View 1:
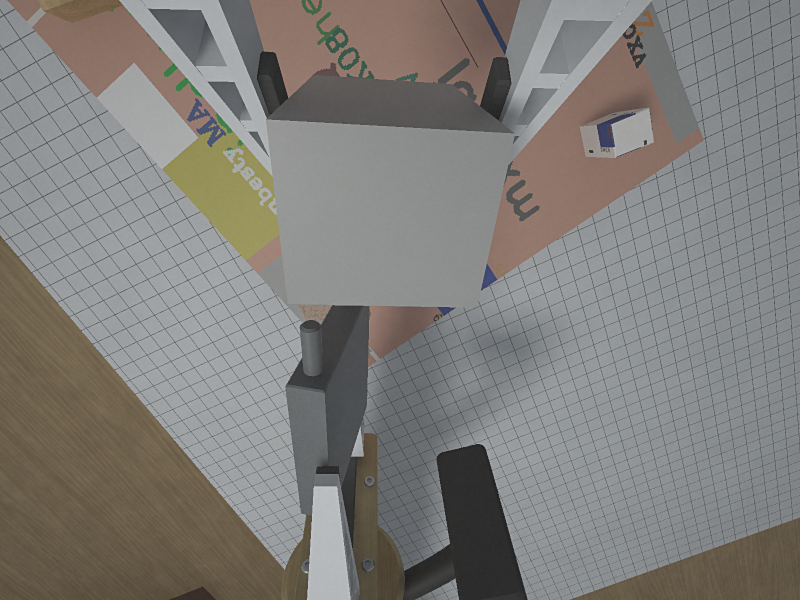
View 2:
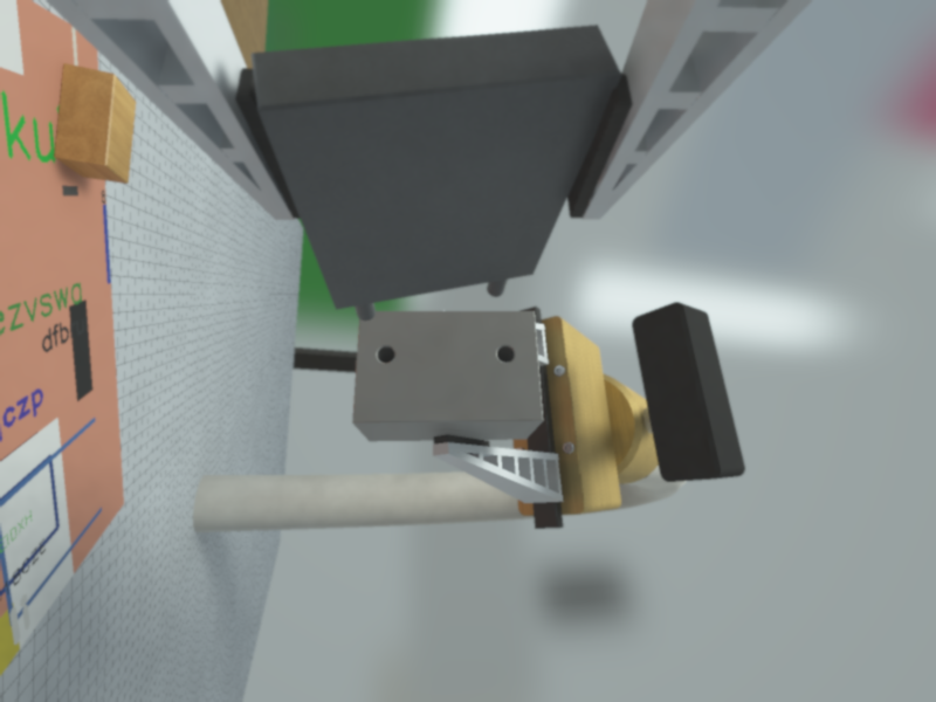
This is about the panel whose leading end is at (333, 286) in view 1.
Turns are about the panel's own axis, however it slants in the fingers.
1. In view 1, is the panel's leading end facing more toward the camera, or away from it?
Toward
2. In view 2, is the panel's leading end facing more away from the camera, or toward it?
Away
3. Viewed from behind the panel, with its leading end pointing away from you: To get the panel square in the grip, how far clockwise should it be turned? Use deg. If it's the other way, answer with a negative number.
12
